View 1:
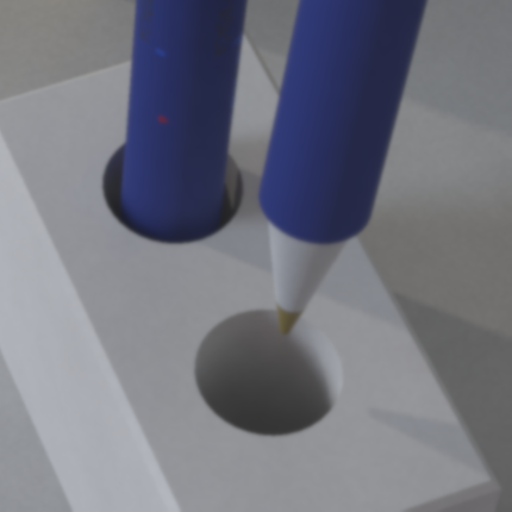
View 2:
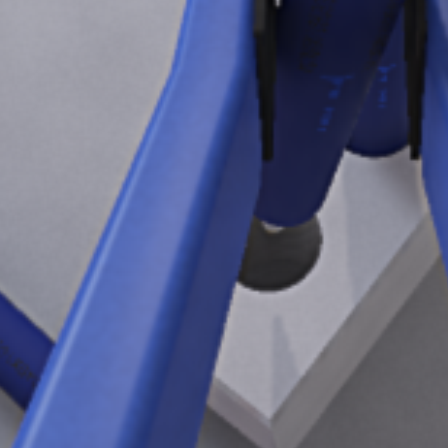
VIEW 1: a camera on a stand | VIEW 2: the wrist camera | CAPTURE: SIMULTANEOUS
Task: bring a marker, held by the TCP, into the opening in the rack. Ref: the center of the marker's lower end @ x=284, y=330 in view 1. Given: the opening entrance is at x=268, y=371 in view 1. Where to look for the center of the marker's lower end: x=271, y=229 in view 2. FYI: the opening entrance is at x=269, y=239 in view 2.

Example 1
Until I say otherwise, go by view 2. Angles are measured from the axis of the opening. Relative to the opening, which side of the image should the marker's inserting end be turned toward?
Right
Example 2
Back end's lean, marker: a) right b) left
a
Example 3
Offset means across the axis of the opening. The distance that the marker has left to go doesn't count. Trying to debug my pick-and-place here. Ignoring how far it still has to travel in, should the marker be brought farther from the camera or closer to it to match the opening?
Farther
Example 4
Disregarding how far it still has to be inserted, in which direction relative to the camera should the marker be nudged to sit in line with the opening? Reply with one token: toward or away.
away
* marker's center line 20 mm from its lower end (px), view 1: x=312, y=211
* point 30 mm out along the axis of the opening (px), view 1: x=293, y=222
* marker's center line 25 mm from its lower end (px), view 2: x=286, y=177
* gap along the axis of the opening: 8.6 mm
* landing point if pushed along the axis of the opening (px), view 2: x=273, y=245
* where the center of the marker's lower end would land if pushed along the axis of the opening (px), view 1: x=277, y=370
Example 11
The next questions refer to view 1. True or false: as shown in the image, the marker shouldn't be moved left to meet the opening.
False
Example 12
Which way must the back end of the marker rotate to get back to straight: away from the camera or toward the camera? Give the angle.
Toward the camera, 7°
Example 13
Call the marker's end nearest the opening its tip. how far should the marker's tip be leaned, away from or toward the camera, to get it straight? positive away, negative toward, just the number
+7°
